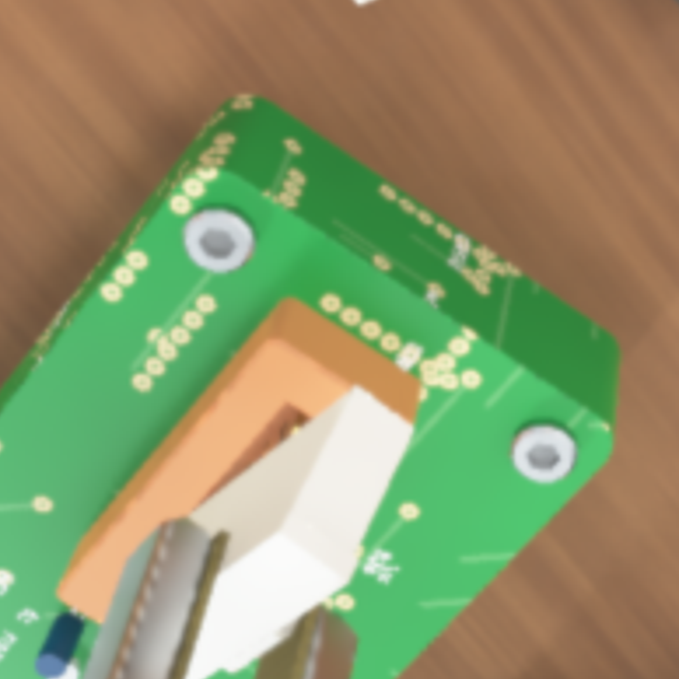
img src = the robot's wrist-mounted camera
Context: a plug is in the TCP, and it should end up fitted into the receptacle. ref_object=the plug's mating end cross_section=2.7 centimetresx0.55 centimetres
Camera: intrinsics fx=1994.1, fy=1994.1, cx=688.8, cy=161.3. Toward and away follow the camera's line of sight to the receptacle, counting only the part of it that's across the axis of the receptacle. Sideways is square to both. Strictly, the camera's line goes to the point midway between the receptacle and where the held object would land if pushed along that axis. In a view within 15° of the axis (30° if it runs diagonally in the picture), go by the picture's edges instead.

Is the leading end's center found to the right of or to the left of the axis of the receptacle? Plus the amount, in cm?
Right, 0.40 cm

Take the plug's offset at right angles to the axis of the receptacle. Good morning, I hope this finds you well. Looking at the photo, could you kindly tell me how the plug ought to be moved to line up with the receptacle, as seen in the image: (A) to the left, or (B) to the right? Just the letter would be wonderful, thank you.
A

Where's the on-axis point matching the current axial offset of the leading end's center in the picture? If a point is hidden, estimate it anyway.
(187, 631)

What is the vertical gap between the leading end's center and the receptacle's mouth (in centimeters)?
1.54 cm

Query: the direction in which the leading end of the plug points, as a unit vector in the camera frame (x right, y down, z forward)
[0.25, -0.63, 0.74]

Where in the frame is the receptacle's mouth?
(229, 516)

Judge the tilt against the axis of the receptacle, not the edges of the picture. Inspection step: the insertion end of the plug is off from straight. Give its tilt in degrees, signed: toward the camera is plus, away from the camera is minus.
16.6°

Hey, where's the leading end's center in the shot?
(294, 473)

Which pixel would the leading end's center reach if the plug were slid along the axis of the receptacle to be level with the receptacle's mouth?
(329, 365)

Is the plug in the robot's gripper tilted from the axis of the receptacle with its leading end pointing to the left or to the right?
Right

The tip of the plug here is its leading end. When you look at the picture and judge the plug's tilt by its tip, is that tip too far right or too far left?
The tip is too far right.

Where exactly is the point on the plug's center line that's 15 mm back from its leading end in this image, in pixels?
(213, 626)

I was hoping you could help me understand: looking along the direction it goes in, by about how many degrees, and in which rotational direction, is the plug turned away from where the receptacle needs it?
3.4° clockwise

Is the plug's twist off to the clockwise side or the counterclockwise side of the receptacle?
clockwise

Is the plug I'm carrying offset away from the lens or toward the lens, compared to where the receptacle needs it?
It's offset toward the lens.

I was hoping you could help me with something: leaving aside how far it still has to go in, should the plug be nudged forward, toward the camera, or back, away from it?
back
